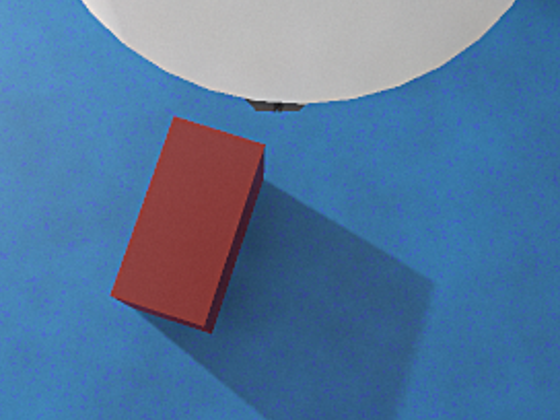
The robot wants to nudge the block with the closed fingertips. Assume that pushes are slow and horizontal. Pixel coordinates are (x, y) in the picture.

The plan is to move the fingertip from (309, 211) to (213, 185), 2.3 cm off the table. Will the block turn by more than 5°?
Yes.

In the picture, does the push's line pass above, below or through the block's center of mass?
Above it

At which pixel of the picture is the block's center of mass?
(194, 232)
